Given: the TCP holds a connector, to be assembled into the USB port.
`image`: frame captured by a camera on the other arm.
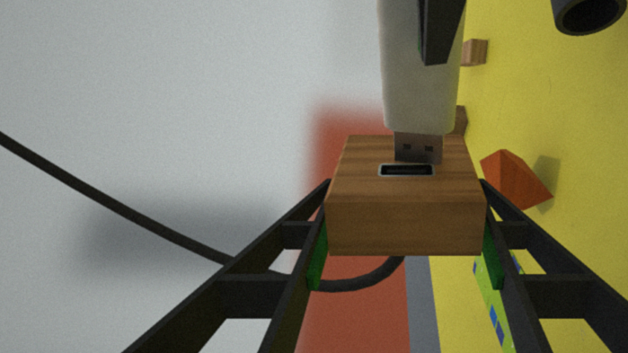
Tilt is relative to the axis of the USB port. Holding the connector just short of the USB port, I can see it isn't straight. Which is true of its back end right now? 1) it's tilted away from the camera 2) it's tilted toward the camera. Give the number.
2
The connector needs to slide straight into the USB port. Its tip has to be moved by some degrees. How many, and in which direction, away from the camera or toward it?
18 degrees, toward the camera.
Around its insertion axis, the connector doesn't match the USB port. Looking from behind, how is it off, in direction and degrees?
Clockwise by 8°
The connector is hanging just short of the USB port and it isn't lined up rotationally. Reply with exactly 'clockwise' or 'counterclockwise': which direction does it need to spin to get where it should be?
counterclockwise
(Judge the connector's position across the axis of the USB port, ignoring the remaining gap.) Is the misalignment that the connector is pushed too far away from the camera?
Yes
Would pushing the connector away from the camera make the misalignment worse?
Yes
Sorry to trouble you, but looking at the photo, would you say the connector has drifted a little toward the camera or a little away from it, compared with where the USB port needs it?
away
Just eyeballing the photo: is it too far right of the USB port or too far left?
It's too far right.
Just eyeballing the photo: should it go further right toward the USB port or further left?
It should go further left.
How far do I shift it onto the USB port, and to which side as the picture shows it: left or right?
3 mm to the left
